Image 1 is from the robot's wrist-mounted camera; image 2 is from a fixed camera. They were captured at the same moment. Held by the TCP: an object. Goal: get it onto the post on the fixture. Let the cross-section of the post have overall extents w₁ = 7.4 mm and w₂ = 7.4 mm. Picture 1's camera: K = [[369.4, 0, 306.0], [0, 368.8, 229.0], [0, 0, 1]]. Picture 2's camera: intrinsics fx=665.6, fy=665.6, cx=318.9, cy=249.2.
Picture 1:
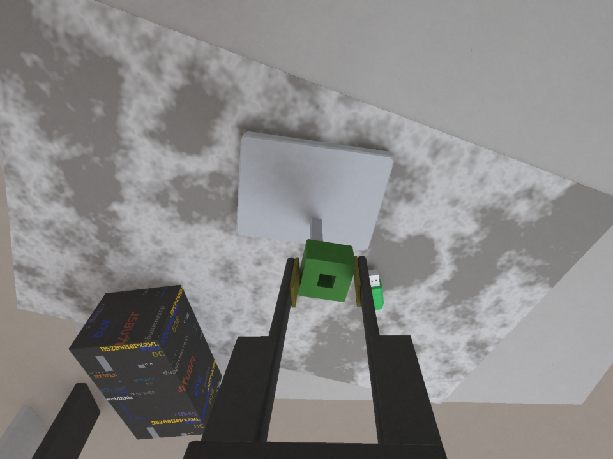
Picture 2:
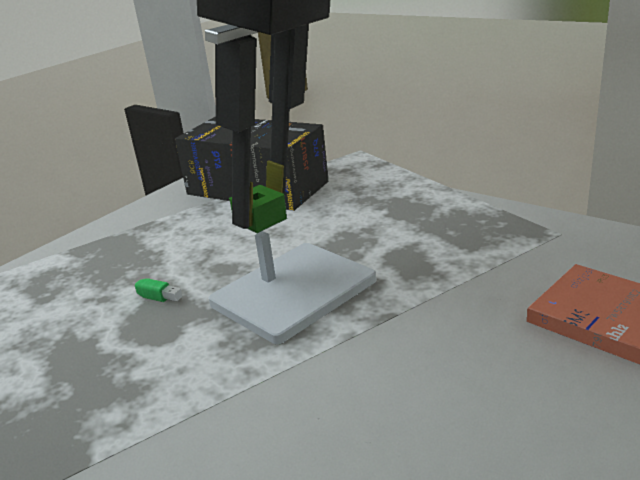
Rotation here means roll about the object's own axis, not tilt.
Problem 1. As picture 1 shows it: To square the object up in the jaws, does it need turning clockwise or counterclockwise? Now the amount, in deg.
Counterclockwise, 15°
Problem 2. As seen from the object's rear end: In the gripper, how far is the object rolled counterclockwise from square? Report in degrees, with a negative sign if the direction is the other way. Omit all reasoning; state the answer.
-15
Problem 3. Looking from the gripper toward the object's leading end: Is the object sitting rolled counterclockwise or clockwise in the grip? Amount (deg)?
Clockwise, 15°
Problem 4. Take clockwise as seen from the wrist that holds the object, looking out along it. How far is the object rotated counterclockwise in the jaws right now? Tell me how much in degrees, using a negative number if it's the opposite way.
-15
